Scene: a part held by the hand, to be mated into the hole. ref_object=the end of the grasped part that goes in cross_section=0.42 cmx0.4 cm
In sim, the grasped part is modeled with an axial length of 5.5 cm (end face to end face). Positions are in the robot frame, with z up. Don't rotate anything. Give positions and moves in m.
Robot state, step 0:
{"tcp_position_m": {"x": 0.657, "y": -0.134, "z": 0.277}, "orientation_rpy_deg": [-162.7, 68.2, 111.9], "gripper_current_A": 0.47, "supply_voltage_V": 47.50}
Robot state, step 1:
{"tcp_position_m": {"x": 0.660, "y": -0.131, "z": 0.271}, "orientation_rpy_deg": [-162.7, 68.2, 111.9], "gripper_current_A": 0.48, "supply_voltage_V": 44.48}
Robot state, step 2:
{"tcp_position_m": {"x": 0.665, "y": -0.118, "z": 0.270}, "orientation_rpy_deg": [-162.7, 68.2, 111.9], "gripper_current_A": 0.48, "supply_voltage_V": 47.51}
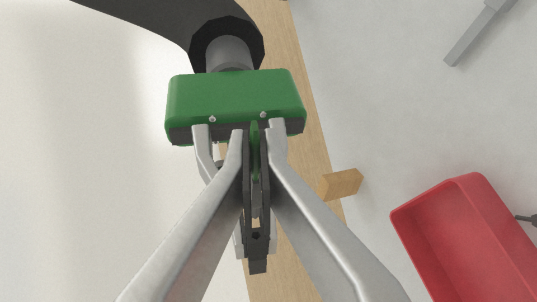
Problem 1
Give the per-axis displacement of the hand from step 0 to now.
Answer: {"x": 0.008, "y": 0.016, "z": -0.007}
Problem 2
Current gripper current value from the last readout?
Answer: 0.48 A
